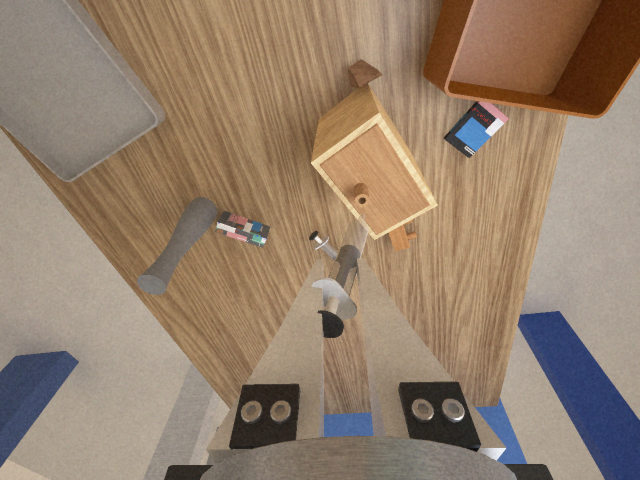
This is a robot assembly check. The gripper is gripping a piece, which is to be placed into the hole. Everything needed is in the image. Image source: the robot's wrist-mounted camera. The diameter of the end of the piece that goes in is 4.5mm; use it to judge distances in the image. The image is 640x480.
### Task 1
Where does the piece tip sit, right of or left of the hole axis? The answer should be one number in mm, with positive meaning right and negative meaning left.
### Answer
-1

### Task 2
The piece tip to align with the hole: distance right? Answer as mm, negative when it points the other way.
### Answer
1

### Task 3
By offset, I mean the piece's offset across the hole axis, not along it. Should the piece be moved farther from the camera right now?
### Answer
Yes

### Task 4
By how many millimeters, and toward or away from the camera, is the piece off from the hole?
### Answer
3 mm toward the camera.

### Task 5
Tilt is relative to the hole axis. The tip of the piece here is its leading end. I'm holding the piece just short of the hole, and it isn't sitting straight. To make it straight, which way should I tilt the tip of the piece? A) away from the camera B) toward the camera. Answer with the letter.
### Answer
B

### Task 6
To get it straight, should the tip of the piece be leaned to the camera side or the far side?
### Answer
Lean it 3° to the camera side.

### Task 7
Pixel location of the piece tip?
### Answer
[362, 215]

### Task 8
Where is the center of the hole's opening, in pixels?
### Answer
[362, 200]

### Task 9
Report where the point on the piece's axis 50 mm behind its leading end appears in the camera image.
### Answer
[346, 263]

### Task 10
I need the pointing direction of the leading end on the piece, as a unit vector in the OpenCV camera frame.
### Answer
[0.28, -0.56, 0.78]

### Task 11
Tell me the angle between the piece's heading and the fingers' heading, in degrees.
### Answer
15°

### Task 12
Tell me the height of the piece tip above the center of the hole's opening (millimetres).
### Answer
26 mm

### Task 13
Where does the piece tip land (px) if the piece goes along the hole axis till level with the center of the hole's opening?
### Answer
[360, 197]
